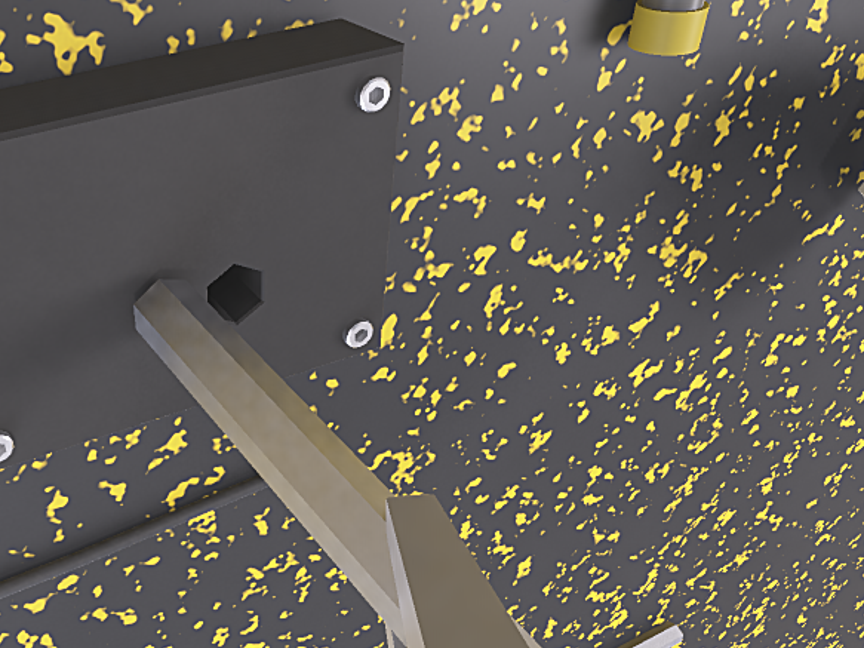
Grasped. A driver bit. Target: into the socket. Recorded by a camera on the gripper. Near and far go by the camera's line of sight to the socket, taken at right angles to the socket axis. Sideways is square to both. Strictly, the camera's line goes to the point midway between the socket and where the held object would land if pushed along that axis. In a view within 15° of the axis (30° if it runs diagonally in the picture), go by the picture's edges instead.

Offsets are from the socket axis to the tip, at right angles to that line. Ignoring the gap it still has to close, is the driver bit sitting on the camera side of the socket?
Yes
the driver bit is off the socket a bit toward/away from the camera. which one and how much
toward, 9.3 mm
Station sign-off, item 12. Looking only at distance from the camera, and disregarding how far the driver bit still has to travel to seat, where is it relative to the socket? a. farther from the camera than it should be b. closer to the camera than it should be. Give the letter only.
b
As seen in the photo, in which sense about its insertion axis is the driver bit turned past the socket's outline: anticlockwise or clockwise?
anticlockwise
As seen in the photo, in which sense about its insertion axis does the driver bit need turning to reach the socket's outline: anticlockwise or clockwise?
clockwise
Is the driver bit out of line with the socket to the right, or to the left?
left
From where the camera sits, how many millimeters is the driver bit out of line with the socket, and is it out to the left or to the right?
8.9 mm, to the left
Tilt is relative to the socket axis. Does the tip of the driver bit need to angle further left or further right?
Further right
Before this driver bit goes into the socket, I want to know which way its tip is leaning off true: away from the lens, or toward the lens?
Toward the lens
